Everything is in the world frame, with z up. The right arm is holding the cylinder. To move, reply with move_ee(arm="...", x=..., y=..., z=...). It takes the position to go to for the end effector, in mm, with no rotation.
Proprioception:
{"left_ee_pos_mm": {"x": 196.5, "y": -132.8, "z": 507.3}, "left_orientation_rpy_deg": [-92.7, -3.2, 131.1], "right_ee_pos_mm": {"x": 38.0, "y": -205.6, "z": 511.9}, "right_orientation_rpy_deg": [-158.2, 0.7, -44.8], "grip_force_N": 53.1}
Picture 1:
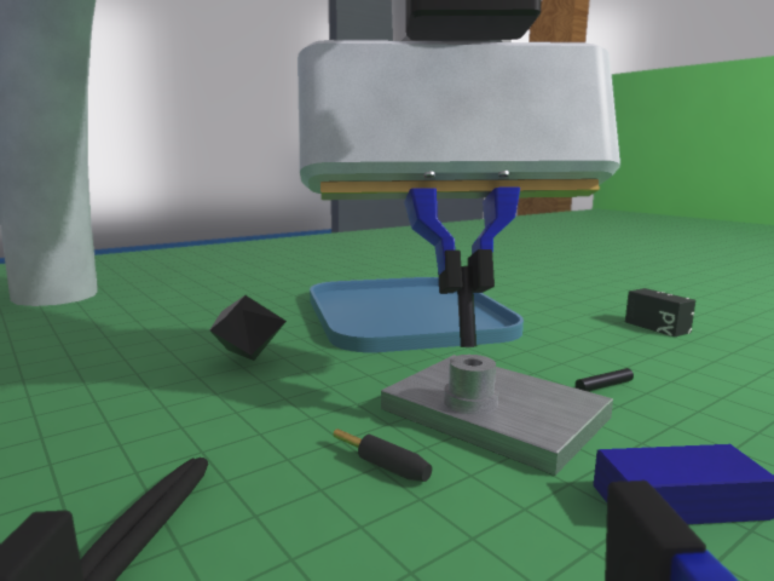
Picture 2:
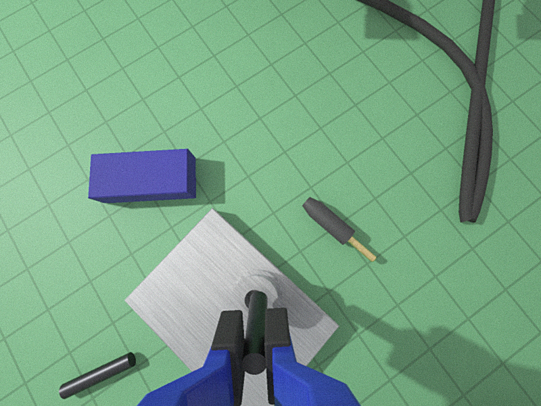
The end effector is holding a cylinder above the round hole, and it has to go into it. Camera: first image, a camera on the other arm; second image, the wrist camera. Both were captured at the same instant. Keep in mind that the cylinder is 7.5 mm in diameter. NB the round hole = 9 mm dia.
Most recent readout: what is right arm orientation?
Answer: [-158.2, 0.7, -44.8]
